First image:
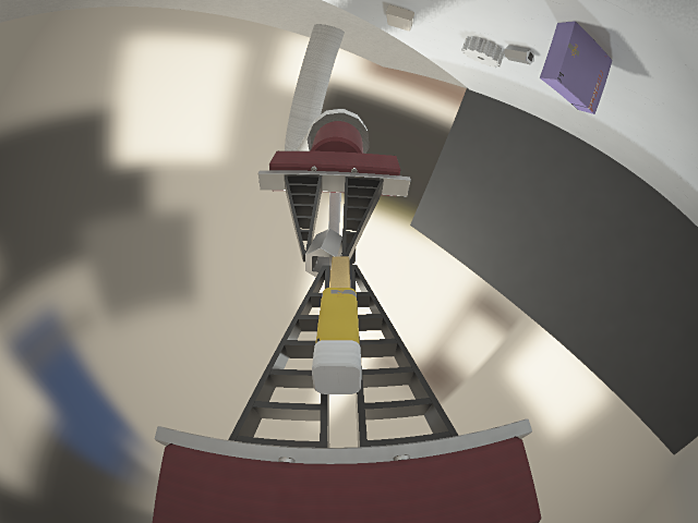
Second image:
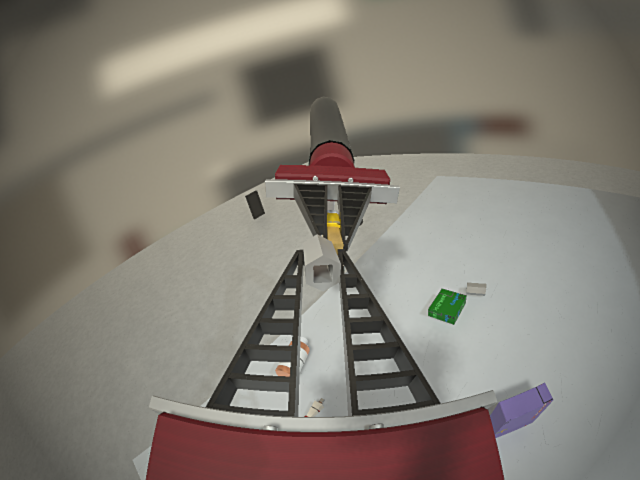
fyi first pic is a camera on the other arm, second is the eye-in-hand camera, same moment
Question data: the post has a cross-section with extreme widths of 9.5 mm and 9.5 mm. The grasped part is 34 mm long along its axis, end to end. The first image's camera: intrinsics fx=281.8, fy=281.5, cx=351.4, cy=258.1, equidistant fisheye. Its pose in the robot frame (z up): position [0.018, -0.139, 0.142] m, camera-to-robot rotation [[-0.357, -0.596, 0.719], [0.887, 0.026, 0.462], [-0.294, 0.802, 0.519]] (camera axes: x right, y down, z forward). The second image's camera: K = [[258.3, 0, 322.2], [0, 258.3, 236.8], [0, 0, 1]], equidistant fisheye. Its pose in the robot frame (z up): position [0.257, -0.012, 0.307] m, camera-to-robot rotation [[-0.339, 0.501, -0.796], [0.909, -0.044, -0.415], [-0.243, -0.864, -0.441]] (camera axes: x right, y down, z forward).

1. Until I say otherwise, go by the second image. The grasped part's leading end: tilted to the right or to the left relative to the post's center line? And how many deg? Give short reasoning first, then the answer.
Leading end at [317, 249]
30 mm back along its center line: [322, 270]
If it were straight, that would be at [317, 271]
The difference has a component of 5.4 px to the right
At about 1.95 px/mm, that's 5.4 / 1.95 = 2.8 mm
Its tail end leans asin(2.8 / 30) = 5° that way, so its leading end points to the left
Final answer: left, 5°
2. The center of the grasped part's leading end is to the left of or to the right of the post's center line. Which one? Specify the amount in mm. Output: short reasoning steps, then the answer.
Leading end at [317, 249], post at [335, 250]
Gap along the axis ≈ 1.0 mm
Pushed straight on, it lands at [317, 249]
Its miss has a component of 17.8 px to the left
Scale that way ≈ 1.6 px/mm
Offset = 17.8 / 1.6 = 11.1 mm
Final answer: left, 11.1 mm
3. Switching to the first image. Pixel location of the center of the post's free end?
[340, 264]
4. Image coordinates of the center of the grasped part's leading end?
[320, 264]
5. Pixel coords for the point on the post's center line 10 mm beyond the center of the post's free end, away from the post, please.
[341, 256]
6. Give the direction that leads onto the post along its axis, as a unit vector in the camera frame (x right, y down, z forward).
[0.02, 0.42, -0.91]
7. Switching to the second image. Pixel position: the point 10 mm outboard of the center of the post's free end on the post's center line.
[336, 256]
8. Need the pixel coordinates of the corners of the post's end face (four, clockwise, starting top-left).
[328, 243], [343, 243], [342, 257], [327, 257]
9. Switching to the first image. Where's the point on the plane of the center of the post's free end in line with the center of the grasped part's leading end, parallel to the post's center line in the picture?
[320, 265]
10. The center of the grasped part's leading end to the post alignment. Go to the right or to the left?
right
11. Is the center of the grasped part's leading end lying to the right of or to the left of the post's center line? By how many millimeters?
left, 11.1 mm
